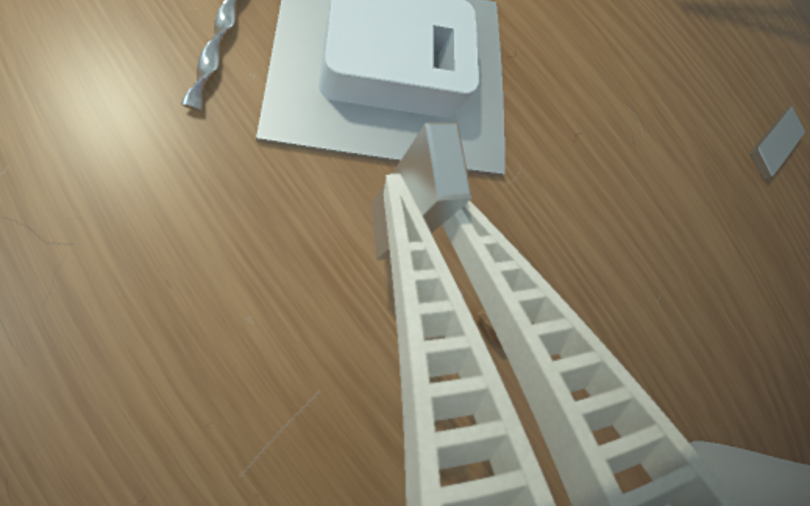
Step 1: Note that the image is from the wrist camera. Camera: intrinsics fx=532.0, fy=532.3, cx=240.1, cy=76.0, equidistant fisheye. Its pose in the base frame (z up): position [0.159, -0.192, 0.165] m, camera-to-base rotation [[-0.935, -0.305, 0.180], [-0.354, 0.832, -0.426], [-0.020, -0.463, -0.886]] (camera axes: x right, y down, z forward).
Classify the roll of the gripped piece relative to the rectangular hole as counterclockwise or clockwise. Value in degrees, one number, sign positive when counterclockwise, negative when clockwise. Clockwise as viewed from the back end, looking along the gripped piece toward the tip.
11
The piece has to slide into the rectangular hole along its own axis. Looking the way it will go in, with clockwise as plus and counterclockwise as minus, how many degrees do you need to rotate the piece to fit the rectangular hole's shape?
+11°
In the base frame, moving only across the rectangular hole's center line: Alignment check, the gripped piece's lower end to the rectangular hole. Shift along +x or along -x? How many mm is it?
-x, 4 mm
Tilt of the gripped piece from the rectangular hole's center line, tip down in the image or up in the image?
Down
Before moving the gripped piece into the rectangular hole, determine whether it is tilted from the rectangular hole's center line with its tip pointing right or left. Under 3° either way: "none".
none
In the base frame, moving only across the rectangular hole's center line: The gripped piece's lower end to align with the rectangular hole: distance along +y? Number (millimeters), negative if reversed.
-58
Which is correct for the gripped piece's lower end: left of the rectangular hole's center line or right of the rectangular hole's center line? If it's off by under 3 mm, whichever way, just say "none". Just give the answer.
Left
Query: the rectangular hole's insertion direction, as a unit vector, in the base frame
[0.00, 0.00, -1.00]
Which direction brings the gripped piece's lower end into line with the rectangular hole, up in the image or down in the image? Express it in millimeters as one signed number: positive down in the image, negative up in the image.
-53
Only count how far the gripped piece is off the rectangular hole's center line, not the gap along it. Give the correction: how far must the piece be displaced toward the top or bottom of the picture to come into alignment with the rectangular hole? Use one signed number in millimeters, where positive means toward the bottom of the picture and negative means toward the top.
-53 mm
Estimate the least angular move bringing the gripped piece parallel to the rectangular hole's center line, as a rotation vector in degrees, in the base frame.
[-5, -1, 0]
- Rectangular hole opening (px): [443, 47]
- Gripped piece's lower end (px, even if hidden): [385, 231]
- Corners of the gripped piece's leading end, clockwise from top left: [373, 207], [392, 206], [397, 256], [377, 258]
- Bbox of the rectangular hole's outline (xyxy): [432, 24, 454, 71]
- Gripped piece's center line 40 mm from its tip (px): [439, 170]
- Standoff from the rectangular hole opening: 2 mm
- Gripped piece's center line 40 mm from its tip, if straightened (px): [438, 187]
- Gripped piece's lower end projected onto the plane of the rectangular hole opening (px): [383, 232]
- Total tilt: 5°
